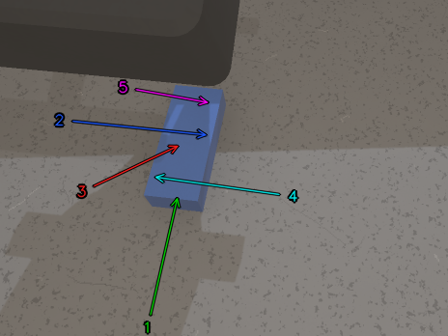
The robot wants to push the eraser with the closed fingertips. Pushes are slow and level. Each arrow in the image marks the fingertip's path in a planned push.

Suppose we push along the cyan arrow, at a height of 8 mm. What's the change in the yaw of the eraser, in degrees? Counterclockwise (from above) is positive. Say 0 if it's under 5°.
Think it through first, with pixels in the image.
The push goes from [279, 194] to [156, 177].
In the image, it goes mostly left.
The center of mass is at [188, 146].
The push's line passes below the center of mass.
Pushing left, below the center of mass, turns it clockwise.
Answer: -43
